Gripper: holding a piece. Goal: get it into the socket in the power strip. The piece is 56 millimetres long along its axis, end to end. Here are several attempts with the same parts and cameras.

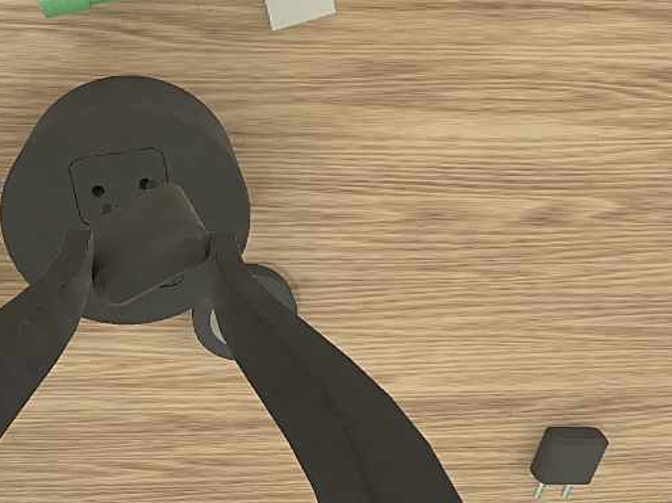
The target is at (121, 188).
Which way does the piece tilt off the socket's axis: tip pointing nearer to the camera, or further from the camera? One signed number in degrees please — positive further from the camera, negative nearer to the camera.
4
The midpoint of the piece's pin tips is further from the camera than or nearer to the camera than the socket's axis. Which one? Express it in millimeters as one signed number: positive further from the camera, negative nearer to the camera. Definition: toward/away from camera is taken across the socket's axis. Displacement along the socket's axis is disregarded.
-3
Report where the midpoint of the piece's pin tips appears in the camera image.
(129, 196)

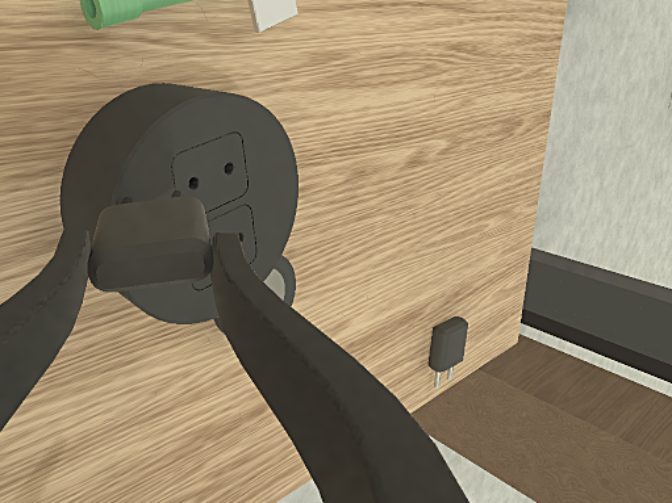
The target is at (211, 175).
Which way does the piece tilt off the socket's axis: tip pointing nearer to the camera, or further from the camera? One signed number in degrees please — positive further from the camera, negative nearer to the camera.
28
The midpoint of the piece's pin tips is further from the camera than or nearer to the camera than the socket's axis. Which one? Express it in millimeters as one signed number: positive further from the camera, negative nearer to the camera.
-29
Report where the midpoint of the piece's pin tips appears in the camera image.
(152, 198)

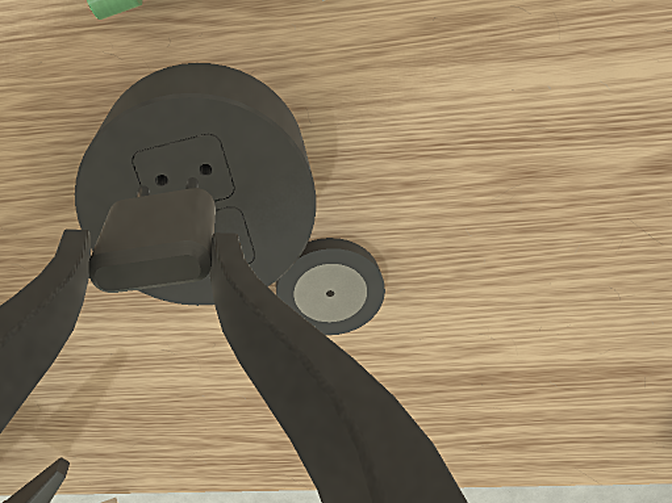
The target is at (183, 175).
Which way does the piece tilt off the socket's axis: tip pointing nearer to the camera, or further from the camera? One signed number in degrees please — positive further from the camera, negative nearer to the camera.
0
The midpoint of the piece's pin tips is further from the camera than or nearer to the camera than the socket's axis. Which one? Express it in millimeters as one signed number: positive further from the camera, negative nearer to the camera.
-4
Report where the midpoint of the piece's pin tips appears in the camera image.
(168, 186)
